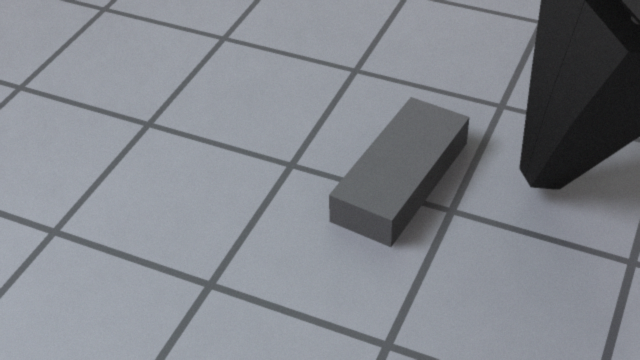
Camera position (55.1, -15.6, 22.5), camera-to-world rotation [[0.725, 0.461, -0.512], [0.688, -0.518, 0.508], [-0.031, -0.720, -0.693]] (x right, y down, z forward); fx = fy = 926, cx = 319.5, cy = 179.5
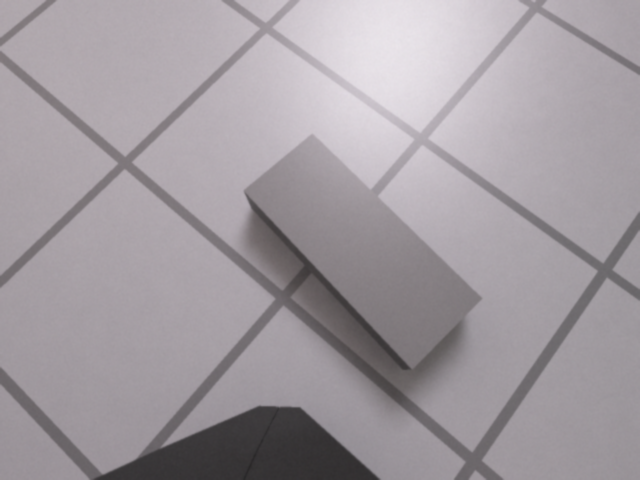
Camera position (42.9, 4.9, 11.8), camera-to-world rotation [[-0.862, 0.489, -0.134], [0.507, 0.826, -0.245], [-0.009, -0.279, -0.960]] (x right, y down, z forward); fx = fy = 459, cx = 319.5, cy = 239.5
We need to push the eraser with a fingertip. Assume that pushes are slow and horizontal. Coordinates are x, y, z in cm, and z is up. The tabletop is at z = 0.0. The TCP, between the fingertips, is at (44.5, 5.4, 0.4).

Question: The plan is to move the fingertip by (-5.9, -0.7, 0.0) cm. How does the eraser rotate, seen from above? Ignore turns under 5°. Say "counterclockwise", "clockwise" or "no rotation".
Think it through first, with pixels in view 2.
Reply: The push goes from (279, 429) to (471, 275).
In view 2, it goes mostly right.
The center of mass is at (356, 249).
The push's line passes below the center of mass.
Pushing right, below the center of mass, turns it counterclockwise.
Answer: counterclockwise
